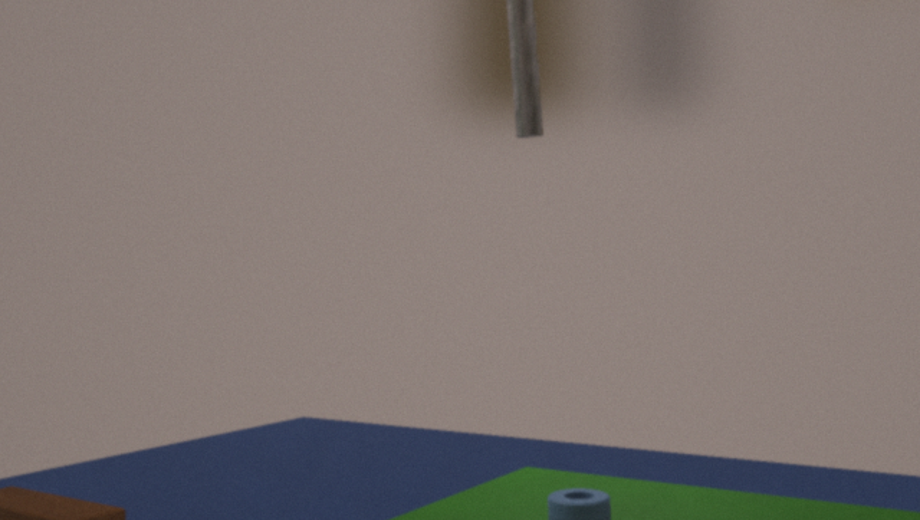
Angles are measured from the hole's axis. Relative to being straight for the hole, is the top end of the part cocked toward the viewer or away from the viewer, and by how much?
Toward the viewer, 4°
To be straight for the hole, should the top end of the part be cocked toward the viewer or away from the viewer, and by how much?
Away from the viewer, 4°
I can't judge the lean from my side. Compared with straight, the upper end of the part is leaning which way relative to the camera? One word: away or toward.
toward
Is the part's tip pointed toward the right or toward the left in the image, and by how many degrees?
Toward the right, 3°
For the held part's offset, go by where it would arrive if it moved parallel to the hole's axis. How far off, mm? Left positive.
9.0 mm
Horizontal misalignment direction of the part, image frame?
left
